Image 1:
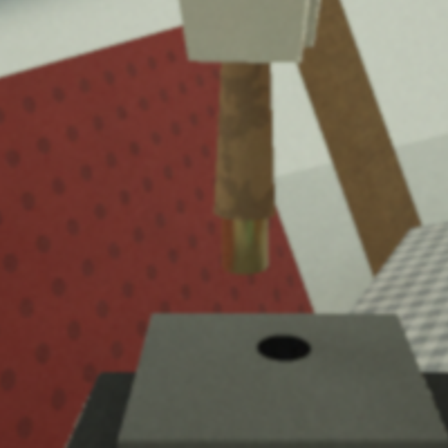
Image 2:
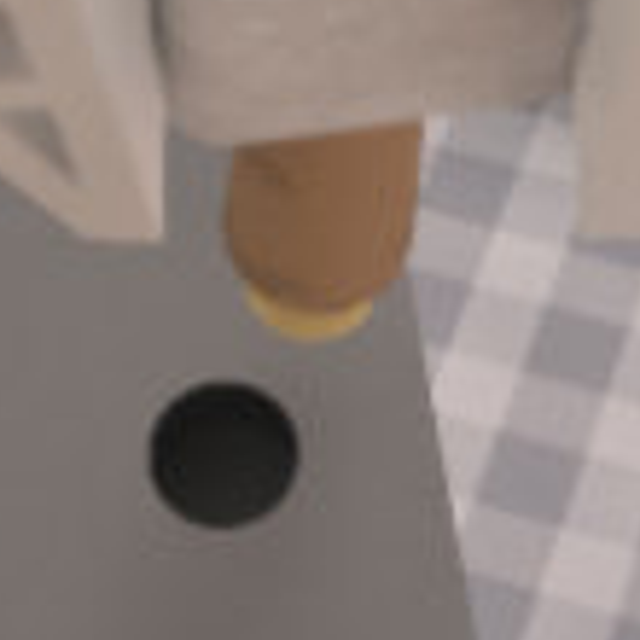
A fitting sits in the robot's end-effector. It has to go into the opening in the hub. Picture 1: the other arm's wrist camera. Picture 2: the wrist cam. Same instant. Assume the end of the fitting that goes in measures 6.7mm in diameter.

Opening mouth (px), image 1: [283, 347]
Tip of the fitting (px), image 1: [244, 267]
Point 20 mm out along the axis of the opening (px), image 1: [284, 207]
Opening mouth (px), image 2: [223, 454]
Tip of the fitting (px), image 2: [311, 275]
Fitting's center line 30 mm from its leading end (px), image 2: [342, 41]
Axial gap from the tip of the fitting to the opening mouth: 9.3 mm
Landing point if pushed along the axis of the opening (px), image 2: [315, 331]
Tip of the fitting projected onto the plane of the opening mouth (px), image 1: [244, 328]
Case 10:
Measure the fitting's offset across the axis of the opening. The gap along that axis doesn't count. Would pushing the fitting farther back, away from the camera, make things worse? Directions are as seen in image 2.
Yes
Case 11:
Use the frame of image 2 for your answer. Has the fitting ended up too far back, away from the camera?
Yes
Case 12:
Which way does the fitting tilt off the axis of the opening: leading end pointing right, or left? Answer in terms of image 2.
Left
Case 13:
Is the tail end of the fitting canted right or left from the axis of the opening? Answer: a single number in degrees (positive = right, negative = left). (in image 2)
4
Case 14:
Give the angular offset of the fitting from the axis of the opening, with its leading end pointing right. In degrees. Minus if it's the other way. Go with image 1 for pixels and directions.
0
